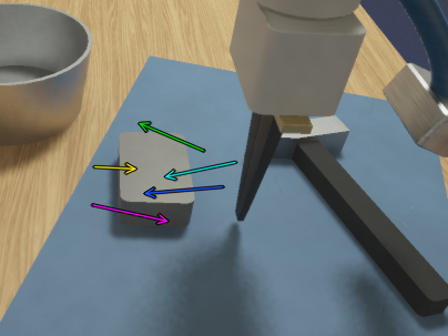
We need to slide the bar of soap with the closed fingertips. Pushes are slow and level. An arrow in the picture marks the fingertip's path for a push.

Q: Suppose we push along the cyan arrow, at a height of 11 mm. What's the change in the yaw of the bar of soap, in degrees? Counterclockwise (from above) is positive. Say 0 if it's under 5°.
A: 0
